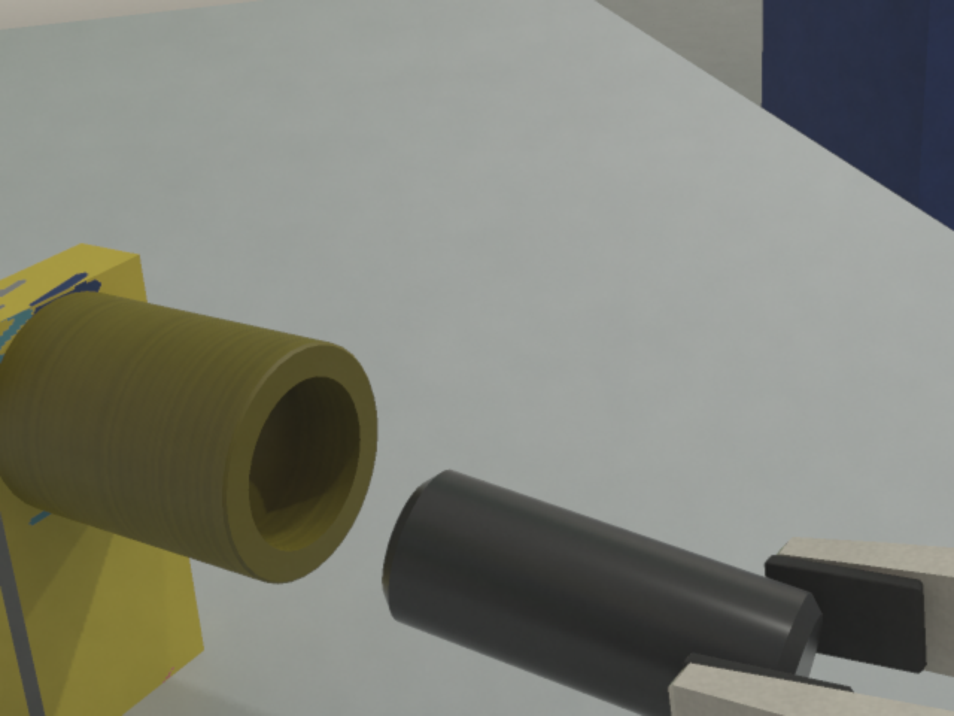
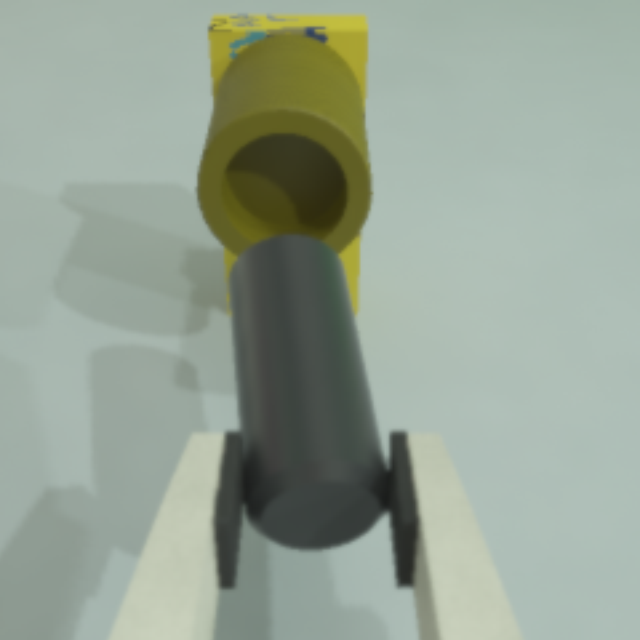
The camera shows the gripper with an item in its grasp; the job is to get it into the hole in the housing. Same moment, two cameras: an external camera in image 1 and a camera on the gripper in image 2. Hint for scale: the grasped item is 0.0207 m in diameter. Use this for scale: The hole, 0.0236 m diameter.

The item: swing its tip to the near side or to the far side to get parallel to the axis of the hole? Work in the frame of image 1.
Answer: far side
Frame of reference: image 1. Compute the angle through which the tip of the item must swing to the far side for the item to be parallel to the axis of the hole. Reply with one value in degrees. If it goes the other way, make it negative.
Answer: 11
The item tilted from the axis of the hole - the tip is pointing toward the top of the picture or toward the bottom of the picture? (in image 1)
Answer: up
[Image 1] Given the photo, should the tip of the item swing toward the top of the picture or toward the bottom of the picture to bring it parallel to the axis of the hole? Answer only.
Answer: down
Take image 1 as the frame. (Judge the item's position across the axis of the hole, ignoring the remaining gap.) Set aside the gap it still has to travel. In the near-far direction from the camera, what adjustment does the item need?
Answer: Move it nearer the camera.
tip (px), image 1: [413, 540]
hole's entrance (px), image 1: [307, 463]
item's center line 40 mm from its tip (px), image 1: [706, 647]
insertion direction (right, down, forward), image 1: [-0.84, -0.18, 0.51]
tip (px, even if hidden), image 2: [286, 274]
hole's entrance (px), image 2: [284, 194]
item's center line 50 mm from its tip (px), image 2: [319, 507]
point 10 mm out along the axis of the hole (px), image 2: [283, 219]
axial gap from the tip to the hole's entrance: 16 mm
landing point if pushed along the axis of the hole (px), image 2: [288, 232]
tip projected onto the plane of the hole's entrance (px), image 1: [315, 512]
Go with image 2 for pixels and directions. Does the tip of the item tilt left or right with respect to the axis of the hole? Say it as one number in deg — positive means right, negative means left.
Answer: -7
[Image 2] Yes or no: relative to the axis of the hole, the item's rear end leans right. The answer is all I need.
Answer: yes
